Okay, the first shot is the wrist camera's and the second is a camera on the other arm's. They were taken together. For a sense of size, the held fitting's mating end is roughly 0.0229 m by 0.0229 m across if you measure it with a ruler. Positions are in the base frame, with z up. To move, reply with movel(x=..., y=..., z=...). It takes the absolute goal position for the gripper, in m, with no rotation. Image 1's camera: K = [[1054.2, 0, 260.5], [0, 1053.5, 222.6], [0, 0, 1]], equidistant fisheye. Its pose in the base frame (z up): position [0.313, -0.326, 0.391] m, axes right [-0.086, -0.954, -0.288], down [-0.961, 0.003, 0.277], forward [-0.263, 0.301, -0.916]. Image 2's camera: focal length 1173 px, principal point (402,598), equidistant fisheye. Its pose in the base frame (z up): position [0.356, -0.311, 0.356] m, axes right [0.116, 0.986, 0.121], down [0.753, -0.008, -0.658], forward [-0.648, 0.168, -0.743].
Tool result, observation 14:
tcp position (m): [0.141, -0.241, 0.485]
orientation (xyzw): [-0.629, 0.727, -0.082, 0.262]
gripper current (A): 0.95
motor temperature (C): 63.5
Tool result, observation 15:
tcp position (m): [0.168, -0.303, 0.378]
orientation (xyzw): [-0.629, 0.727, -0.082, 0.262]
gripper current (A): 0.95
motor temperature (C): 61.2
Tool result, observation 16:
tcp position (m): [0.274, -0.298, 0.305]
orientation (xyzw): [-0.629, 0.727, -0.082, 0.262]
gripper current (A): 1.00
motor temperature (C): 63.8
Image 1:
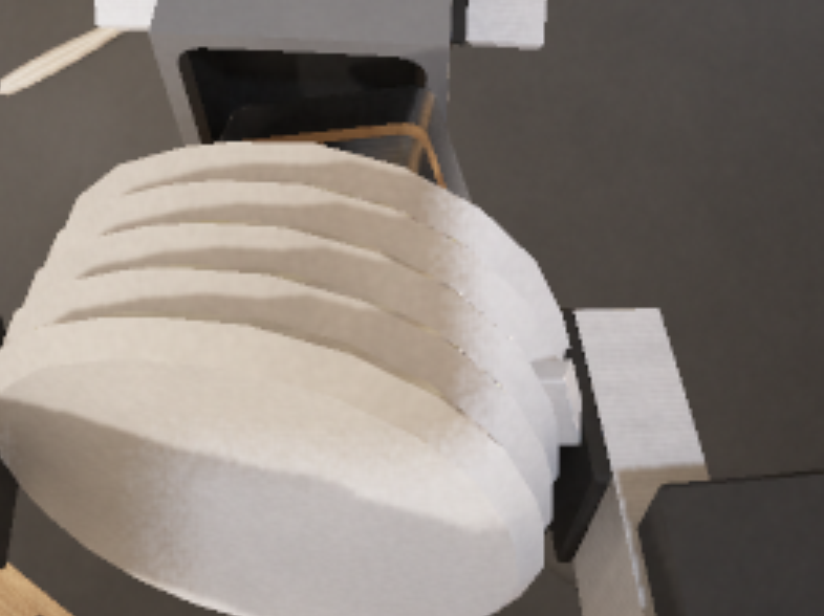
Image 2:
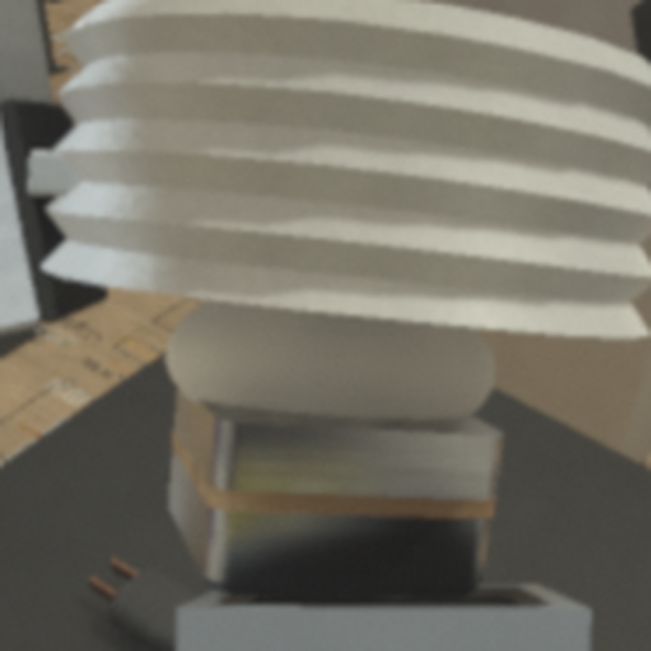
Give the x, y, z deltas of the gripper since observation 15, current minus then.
[0.106, 0.005, -0.073]
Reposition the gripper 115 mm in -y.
movel(x=0.274, y=-0.413, z=0.305)
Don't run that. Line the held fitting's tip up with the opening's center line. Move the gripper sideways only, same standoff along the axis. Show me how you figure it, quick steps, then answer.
Now at [0.274, -0.298, 0.305]
Move by [0.003, 0.005, 0.003]
x: 0.274 + 0.003 = 0.277
y: -0.298 + 0.005 = -0.293
z: 0.305 + 0.003 = 0.308
=> movel(x=0.277, y=-0.293, z=0.308)
